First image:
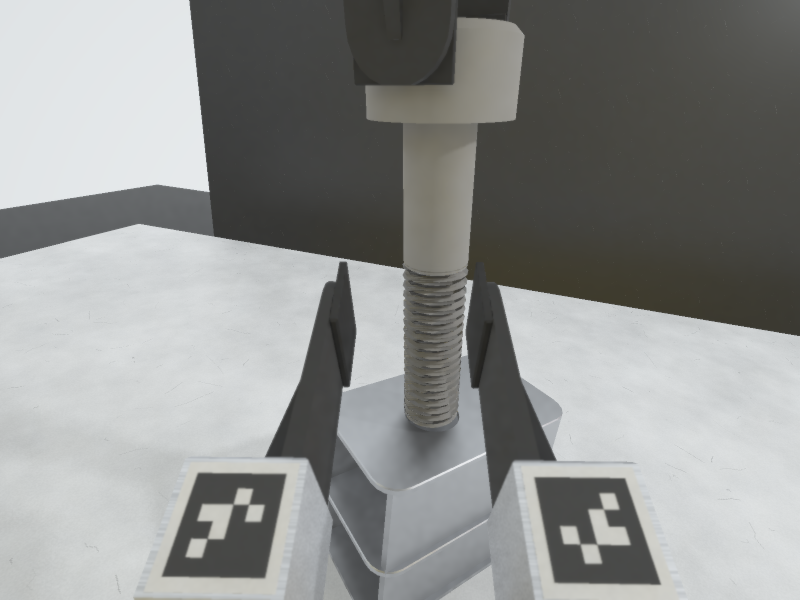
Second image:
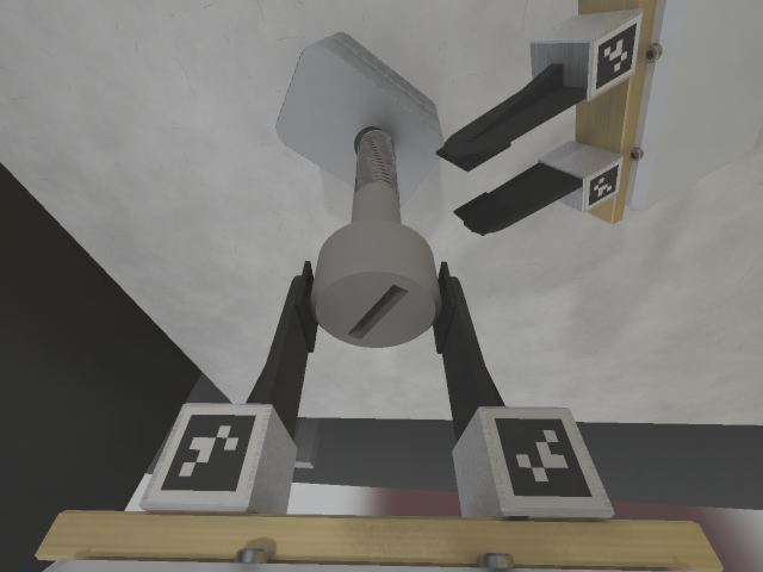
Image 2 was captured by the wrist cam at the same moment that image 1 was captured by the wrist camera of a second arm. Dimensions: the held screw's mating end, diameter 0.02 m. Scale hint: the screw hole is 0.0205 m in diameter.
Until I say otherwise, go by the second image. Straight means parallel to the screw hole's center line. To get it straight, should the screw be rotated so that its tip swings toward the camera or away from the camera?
Away from the camera
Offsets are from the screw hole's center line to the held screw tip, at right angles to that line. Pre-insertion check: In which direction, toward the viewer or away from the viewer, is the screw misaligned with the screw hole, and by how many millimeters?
Toward the viewer, 1 mm
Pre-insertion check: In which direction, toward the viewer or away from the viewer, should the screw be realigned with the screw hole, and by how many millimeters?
Away from the viewer, 1 mm
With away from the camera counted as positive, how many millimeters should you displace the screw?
1 mm
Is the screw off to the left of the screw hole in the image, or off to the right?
It's off to the right.
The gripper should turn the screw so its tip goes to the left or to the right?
So the tip goes to the right.
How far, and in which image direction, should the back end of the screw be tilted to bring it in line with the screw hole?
5° to the left
